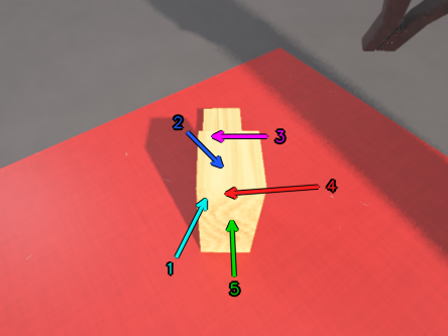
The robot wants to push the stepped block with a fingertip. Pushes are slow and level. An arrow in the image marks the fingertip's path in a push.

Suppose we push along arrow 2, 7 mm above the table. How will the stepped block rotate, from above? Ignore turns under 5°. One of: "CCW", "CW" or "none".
CW
